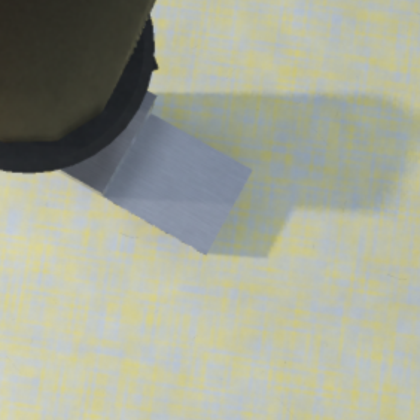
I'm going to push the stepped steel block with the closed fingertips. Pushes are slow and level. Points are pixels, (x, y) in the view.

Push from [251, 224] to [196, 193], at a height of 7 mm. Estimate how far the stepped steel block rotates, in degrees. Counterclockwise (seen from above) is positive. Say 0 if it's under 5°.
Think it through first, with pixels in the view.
In the view, it goes mostly left.
The center of mass is at [128, 153].
The push's line passes through the center of mass.
Pushing left, through the center of mass, slides it with almost no turn.
Answer: 0
